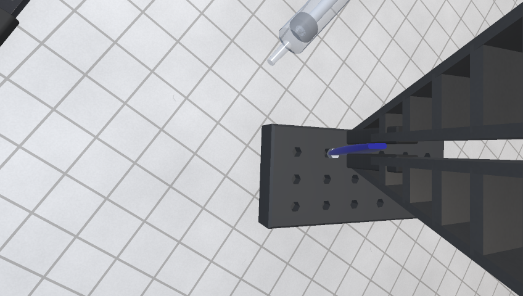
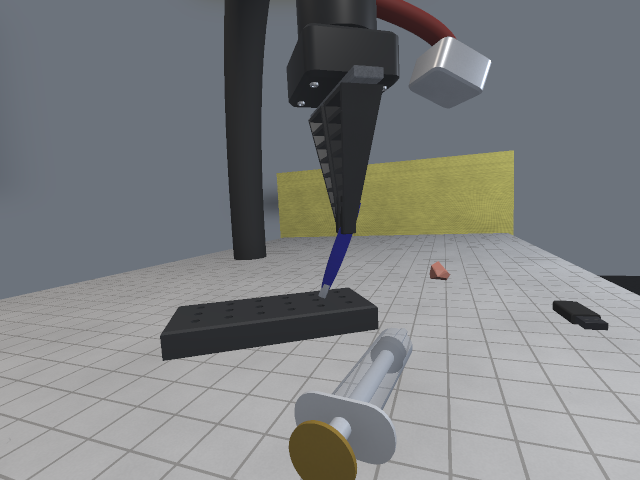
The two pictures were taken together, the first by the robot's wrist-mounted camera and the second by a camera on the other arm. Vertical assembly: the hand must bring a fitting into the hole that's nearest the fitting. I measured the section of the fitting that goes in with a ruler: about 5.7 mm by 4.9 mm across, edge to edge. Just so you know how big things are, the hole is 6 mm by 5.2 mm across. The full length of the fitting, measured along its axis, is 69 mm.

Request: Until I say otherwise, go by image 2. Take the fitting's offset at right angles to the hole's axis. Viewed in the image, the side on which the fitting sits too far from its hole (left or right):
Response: Right

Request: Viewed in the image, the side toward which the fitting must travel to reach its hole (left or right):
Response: Left

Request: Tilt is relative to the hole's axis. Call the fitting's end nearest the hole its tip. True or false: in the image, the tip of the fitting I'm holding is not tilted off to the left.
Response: False

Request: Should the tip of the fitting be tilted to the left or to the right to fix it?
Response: The tip should be tilted to the right.

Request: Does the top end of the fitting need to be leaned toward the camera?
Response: Yes

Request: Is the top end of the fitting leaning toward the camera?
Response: No
